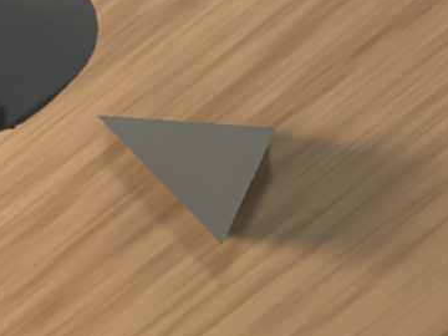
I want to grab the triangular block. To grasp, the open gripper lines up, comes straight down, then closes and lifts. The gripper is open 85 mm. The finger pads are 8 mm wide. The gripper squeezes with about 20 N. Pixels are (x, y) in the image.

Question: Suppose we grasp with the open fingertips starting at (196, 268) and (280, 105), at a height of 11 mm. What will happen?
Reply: It's held firmly, and lifts cleanly.
